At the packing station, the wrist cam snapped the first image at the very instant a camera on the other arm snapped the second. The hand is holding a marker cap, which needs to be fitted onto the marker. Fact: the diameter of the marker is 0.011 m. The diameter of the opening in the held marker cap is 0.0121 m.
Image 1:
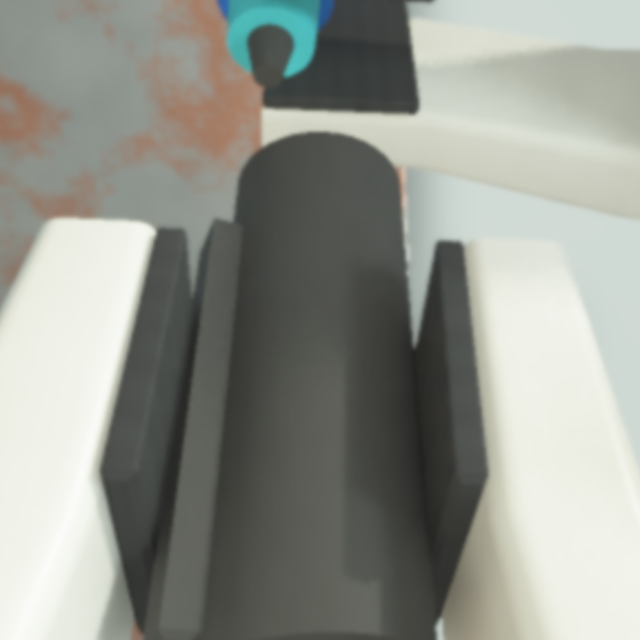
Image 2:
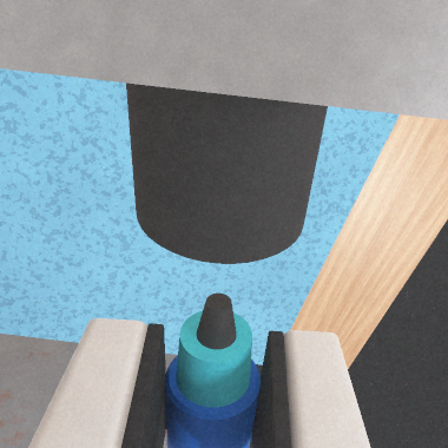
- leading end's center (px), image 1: x=319, y=190
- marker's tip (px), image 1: x=267, y=76
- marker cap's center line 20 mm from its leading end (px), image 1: x=317, y=365
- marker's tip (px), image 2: x=218, y=301
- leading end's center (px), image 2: x=221, y=213
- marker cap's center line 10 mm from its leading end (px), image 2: x=228, y=109
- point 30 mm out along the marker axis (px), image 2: x=236, y=51
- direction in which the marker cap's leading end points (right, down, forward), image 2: [-0.12, 0.75, 0.65]
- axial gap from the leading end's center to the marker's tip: 17.2 mm
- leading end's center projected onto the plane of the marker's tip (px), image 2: x=213, y=336
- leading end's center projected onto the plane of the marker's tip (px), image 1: x=322, y=81

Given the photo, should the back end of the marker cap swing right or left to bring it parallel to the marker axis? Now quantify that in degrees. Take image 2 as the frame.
0°
